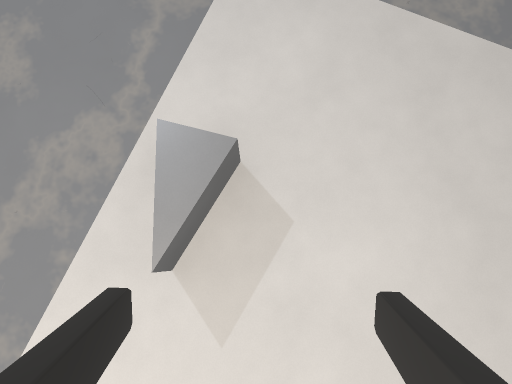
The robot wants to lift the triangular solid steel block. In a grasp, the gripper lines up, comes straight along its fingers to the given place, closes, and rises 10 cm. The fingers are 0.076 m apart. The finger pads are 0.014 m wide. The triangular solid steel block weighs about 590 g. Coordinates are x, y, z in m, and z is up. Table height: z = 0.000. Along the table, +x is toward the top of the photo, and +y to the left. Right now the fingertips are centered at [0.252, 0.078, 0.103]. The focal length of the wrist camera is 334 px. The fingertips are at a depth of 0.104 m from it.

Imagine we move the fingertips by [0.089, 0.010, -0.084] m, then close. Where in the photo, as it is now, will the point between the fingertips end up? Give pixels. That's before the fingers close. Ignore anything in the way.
[237, 136]

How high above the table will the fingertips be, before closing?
0.019 m

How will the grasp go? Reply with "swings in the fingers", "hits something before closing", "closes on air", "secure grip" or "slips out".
hits something before closing

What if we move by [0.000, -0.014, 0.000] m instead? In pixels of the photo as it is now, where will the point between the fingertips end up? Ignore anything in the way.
[299, 308]

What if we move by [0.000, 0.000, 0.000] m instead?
[253, 308]

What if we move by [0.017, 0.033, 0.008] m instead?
[143, 253]

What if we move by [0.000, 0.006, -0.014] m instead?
[237, 303]

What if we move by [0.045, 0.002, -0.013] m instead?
[249, 179]

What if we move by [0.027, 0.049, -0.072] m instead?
[162, 237]

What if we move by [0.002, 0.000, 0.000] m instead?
[253, 302]

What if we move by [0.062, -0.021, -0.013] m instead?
[307, 136]
